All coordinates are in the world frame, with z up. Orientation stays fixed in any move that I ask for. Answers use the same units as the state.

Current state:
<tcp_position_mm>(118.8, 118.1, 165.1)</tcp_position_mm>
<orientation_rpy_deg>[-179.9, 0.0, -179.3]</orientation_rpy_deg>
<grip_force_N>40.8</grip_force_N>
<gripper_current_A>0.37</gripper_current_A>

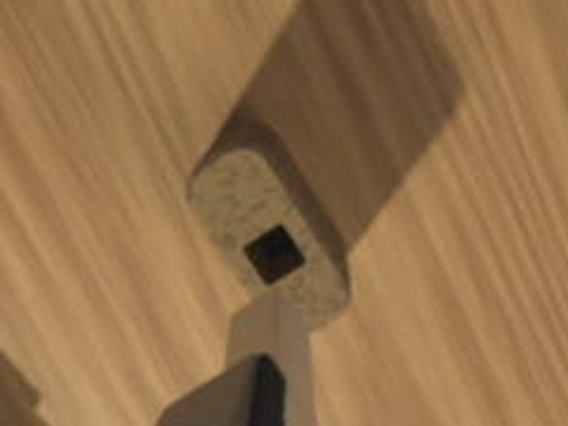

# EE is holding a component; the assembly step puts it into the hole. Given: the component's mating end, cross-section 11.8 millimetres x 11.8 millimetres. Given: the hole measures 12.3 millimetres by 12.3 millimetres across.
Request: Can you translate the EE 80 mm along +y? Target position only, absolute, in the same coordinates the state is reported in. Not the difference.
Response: (118.8, 198.1, 165.1)
